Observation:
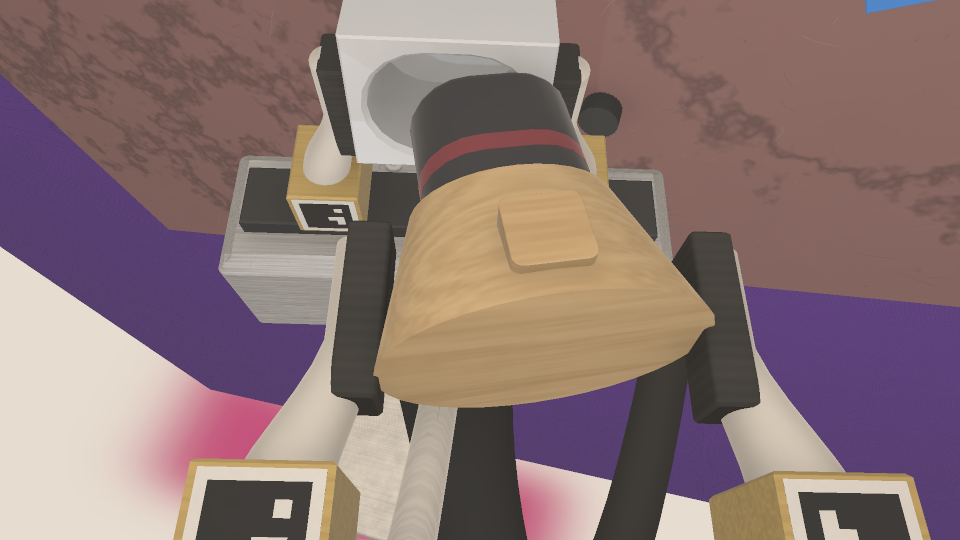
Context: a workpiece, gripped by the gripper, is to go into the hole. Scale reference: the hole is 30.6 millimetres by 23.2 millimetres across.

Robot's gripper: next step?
Swing the workpiece's rear end 10° left, pivoting on its tip. Move the workpiece 7.3 mm left and 2.1 mm farther from the camera. Then push it straight in.
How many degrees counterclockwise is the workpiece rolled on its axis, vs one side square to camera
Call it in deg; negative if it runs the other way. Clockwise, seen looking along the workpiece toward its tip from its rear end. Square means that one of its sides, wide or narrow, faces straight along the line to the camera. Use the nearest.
-14
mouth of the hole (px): (448, 110)
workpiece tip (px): (487, 119)
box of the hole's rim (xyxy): [366, 58, 528, 155]
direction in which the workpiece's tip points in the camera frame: [-0.17, -0.82, 0.55]
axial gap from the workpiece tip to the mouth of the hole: 4.3 mm
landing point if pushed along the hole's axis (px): (487, 103)
